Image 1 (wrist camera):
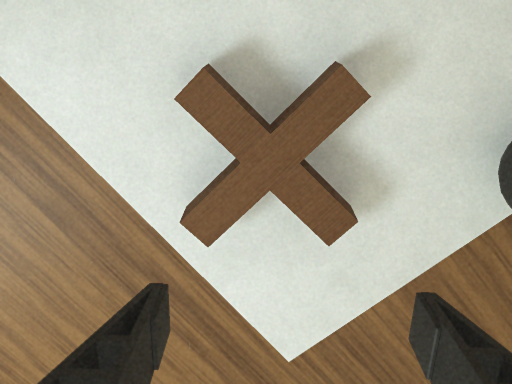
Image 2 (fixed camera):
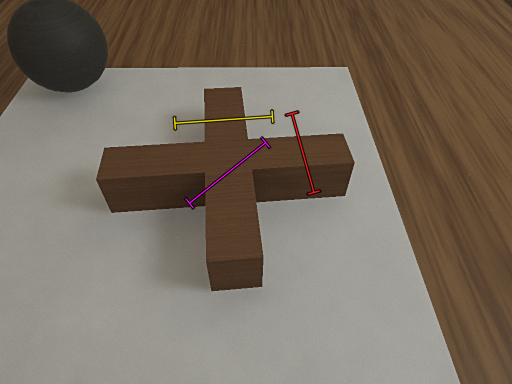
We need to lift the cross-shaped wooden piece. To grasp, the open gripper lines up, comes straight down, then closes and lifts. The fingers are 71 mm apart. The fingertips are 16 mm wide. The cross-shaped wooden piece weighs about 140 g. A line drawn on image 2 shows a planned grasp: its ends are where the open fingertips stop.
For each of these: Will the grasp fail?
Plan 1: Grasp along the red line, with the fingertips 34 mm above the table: Yes
